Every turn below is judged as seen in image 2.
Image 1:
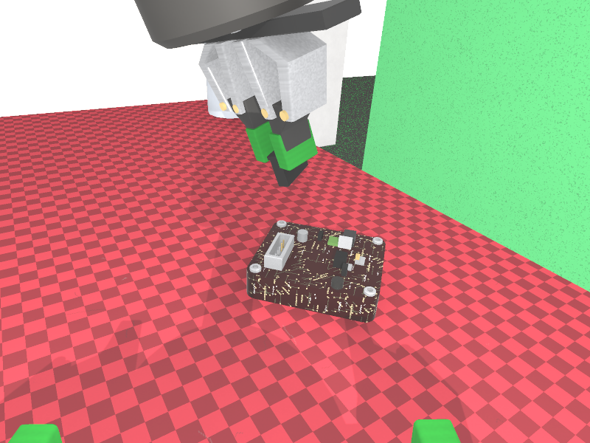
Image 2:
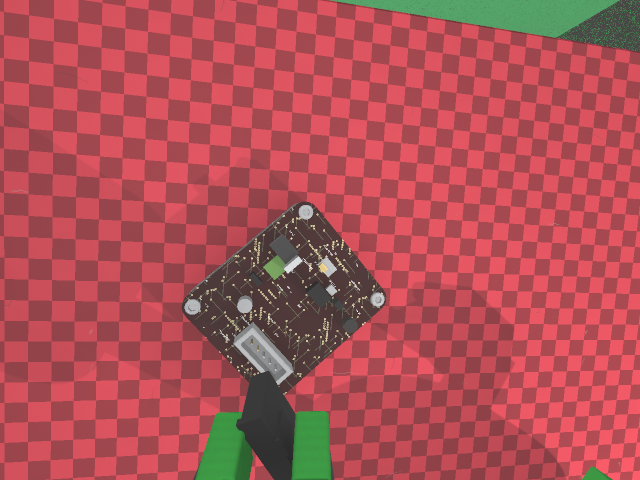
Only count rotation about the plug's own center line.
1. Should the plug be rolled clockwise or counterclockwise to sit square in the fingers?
Clockwise
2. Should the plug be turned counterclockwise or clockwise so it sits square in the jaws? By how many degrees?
Clockwise, 23°
